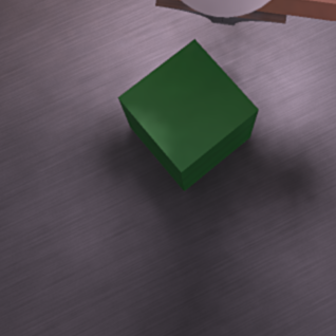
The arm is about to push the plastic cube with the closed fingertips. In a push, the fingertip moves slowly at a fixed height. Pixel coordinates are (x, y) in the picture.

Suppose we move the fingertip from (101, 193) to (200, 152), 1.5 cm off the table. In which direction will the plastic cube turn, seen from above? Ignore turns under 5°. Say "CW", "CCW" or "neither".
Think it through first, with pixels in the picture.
In the picture, it goes mostly right.
The center of mass is at (189, 119). Projected to the push's height, it's at (189, 125).
The push's line passes below the center of mass.
Pushing right, below the center of mass, turns it counterclockwise.
Answer: CCW
